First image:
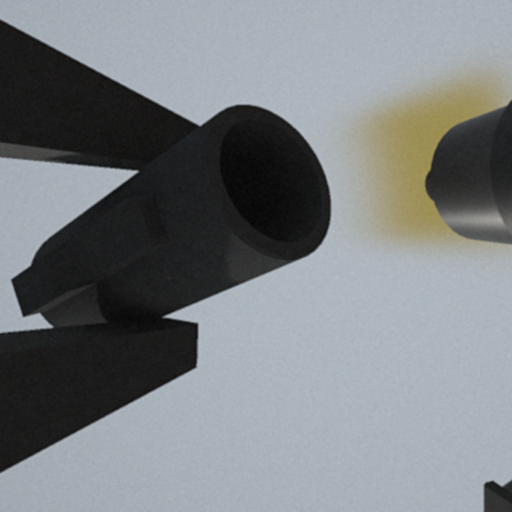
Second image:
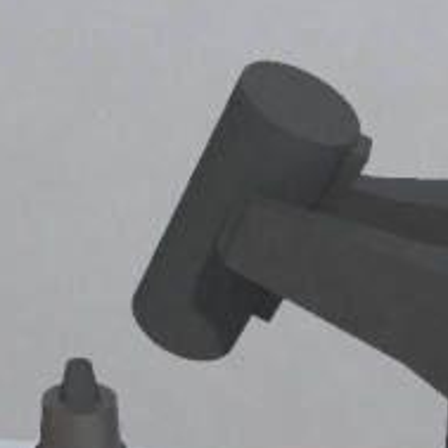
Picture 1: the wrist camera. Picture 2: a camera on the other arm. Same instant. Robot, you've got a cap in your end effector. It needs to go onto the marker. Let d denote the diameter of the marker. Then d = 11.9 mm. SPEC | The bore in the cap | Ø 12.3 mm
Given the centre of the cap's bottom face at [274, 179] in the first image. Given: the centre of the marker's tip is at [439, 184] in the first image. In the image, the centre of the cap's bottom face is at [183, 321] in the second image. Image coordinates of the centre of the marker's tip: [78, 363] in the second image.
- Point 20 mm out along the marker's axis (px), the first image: [341, 196]
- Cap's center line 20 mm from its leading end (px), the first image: [161, 243]
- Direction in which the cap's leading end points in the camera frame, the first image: [0.74, -0.31, -0.60]
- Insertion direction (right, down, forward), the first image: [0.51, 0.00, -0.86]
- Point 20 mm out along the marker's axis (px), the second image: [76, 226]
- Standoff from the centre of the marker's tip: 6 mm
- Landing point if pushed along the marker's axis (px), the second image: [182, 362]
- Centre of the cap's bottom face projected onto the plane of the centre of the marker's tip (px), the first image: [302, 173]
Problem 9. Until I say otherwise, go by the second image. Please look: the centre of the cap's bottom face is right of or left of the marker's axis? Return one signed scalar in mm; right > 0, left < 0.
15
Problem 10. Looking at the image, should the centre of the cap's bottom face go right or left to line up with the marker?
Left
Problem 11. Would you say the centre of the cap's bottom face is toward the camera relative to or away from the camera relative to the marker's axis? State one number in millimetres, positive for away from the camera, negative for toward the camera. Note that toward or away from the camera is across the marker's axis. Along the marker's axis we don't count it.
1
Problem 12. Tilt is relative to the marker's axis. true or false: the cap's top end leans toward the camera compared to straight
true
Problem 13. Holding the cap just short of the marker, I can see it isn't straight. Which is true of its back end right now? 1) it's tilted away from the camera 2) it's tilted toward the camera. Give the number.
2
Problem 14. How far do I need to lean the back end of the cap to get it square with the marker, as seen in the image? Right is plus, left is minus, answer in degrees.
-20°
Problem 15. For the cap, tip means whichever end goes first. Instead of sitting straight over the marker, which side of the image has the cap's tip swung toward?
Left
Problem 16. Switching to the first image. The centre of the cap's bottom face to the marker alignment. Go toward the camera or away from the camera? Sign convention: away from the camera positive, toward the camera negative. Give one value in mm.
14
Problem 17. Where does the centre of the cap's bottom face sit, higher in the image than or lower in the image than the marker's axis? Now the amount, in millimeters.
3 mm higher
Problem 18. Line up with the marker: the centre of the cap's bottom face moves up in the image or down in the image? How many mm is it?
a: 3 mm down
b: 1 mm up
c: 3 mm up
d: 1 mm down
a
